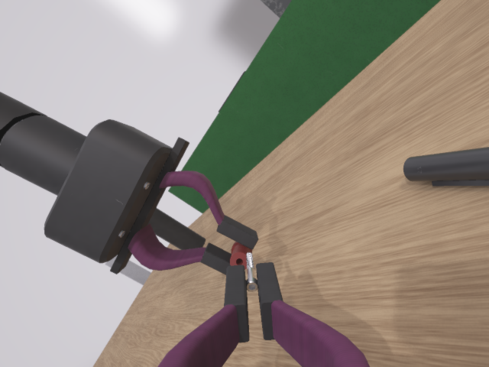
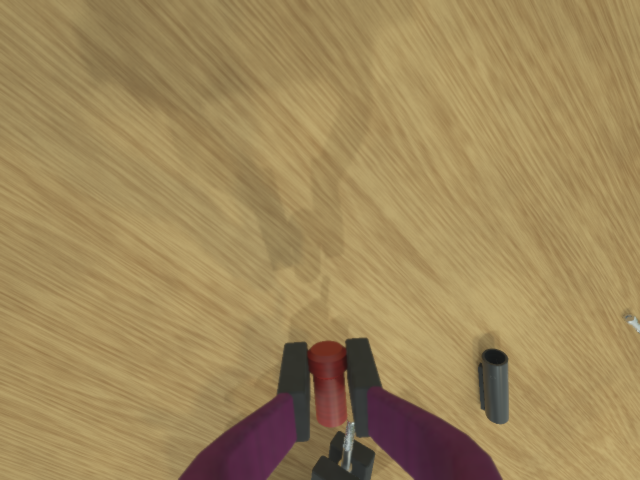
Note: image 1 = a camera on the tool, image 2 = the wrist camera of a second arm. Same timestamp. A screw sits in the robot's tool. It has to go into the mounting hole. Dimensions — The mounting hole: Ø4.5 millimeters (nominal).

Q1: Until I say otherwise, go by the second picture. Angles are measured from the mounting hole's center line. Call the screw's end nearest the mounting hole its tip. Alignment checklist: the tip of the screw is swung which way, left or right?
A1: right
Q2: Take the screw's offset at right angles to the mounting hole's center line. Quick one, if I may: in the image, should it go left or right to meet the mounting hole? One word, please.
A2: left
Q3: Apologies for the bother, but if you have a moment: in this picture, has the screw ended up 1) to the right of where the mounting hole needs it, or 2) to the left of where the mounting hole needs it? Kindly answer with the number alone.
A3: 1
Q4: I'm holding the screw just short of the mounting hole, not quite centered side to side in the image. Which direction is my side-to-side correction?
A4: Leftward.
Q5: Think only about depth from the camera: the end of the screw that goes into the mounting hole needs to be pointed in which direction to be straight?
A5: Away from the camera
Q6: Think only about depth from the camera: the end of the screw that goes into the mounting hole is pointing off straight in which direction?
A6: Toward the camera
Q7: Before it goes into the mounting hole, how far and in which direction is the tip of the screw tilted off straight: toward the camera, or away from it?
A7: 10° toward the camera
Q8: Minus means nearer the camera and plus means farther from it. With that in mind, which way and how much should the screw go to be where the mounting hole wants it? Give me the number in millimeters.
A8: -3.2 mm
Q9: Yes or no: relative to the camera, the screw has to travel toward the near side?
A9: Yes
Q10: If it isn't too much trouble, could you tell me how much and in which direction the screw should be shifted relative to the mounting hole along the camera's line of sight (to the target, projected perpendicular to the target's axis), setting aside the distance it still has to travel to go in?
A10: 3.2 mm toward the camera
